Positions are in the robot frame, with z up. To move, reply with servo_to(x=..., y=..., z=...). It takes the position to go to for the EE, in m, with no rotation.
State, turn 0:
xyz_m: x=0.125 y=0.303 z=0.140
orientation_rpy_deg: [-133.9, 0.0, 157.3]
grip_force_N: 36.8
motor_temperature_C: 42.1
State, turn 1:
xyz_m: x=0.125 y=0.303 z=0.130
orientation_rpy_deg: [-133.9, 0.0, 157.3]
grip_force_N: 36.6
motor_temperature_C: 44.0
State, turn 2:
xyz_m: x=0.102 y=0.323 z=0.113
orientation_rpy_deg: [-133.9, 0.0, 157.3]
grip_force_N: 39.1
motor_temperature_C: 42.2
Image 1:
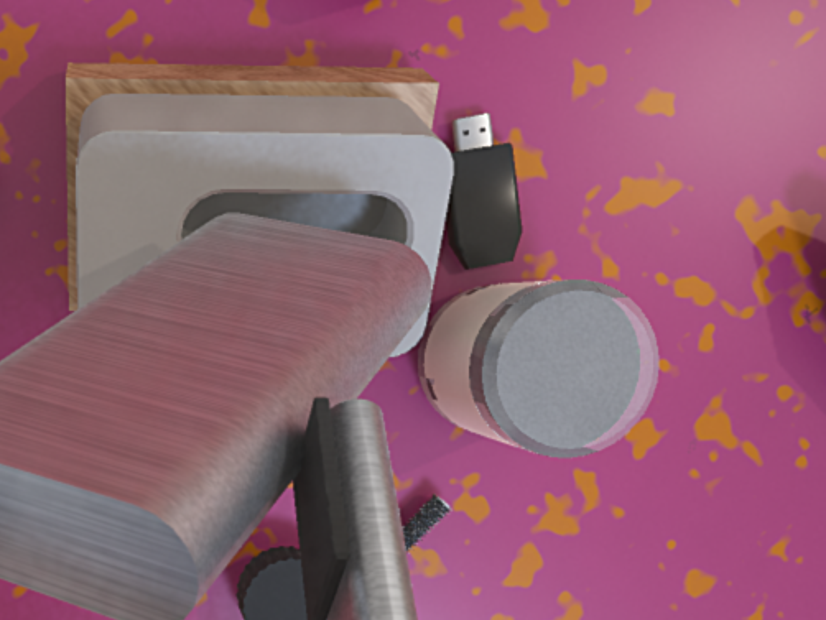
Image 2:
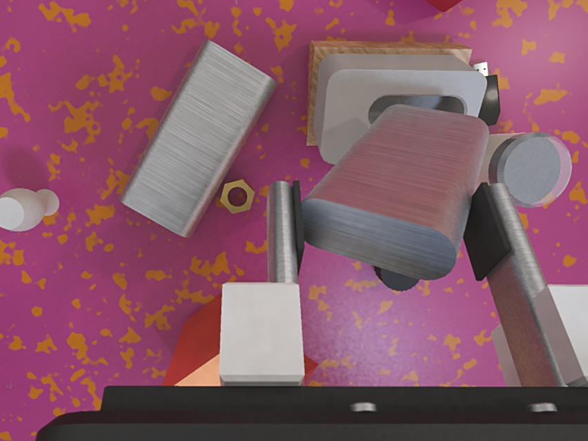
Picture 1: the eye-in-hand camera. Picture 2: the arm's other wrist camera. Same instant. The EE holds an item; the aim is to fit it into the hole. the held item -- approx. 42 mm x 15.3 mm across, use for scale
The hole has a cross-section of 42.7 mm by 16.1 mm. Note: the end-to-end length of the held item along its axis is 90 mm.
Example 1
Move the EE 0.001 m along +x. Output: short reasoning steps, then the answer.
Now at x=0.102 y=0.323 z=0.113
Move by x=0.001 y=0.000 z=0.000
x: 0.102 + 0.001 = 0.103
y: 0.323 + 0.000 = 0.323
z: 0.113 + 0.000 = 0.113
Final answer: servo_to(x=0.103, y=0.323, z=0.113)
